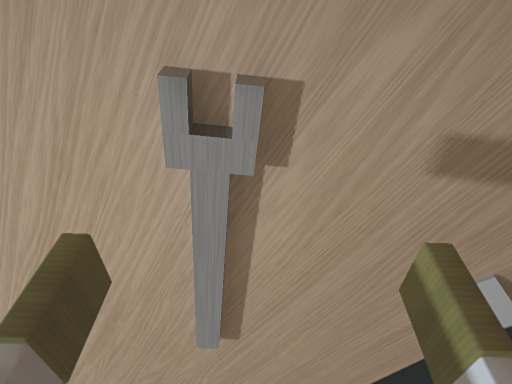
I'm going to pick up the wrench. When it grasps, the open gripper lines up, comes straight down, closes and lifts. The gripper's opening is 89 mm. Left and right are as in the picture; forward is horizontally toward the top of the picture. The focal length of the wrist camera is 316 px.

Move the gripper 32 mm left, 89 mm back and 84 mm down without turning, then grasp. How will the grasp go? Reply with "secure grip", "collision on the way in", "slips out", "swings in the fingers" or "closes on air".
secure grip

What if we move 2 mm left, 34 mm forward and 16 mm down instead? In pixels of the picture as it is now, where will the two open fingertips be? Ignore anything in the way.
[78, 129] and [417, 137]

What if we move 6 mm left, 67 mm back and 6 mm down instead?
[141, 345] and [344, 351]

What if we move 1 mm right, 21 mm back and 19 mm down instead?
[141, 255] and [376, 261]

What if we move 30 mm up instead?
[49, 368] and [457, 380]

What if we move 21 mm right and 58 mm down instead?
[203, 153] and [409, 159]
